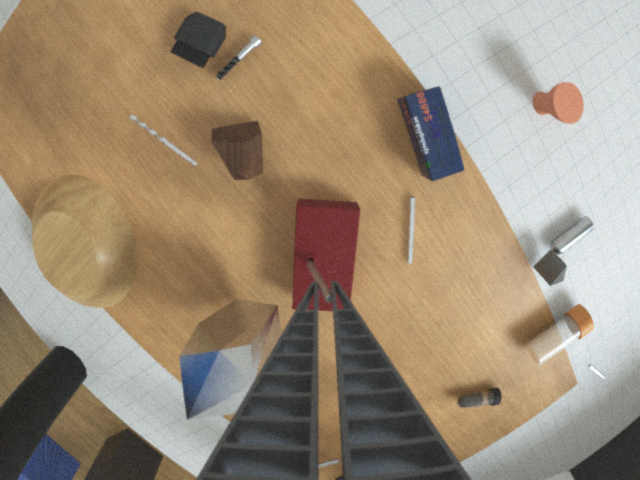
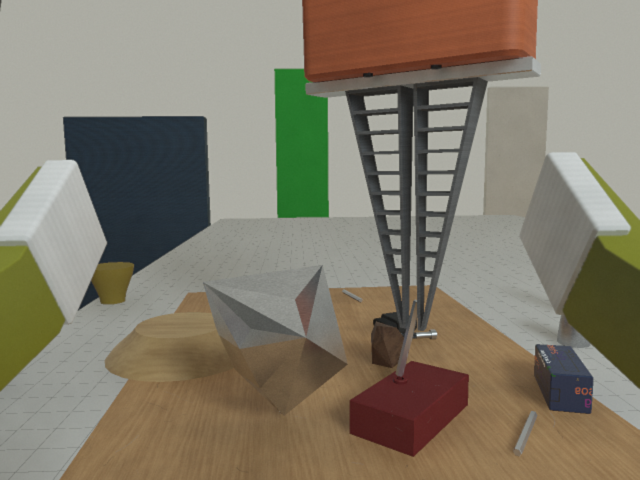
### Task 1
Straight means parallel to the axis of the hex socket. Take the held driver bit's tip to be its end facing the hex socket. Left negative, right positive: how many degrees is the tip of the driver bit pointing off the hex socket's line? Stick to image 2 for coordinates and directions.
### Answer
-12°
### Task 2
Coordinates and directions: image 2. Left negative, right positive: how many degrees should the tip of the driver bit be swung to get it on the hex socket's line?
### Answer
12°
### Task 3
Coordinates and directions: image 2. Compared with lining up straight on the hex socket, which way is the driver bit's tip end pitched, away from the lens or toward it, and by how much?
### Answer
Away from the lens, 6°
